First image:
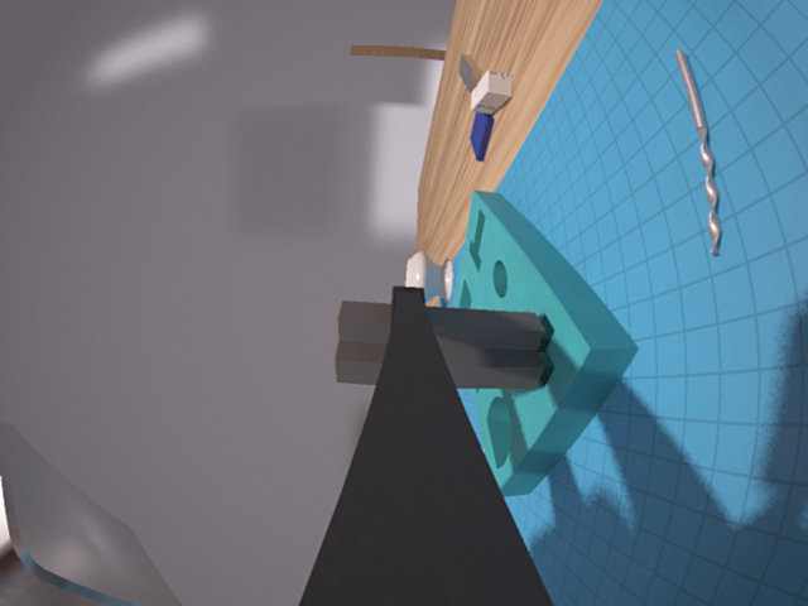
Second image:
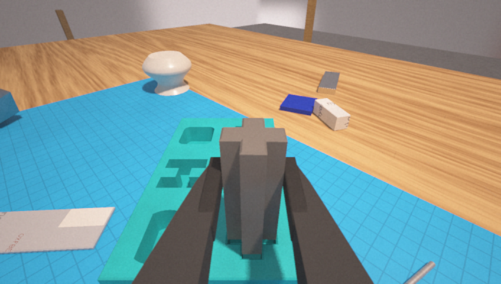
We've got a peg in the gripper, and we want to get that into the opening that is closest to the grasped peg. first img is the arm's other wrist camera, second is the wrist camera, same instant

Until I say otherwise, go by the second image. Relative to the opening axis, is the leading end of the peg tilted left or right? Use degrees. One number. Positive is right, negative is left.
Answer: -1
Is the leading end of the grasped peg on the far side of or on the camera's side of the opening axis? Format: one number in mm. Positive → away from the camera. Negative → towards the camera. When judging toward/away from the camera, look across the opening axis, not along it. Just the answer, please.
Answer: 0
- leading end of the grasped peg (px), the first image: (530, 351)
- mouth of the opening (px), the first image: (535, 351)
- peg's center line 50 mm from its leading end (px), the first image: (385, 345)
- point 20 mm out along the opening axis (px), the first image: (481, 350)
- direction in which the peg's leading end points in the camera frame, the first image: [1.00, 0.06, 0.05]
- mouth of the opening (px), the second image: (251, 234)
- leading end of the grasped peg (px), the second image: (251, 232)
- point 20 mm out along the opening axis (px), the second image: (251, 210)
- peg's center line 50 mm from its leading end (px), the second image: (252, 162)
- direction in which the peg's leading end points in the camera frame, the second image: [-0.01, 0.82, 0.57]
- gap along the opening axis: 2 mm
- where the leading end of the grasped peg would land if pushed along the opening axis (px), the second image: (251, 234)
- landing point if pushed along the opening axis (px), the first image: (535, 351)
